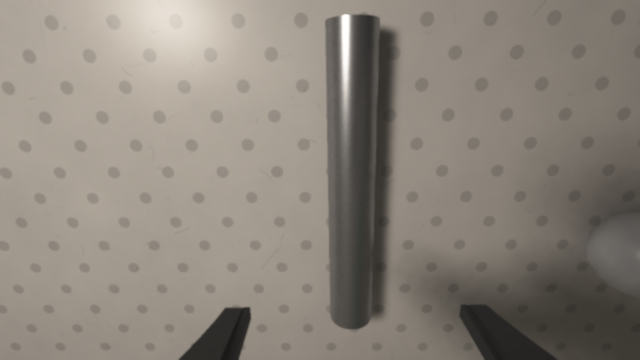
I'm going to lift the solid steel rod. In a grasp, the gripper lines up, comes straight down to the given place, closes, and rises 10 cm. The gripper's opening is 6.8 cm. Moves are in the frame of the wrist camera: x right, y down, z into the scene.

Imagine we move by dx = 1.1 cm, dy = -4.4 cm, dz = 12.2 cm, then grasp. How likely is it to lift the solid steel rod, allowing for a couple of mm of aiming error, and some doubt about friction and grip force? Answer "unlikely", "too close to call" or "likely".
likely
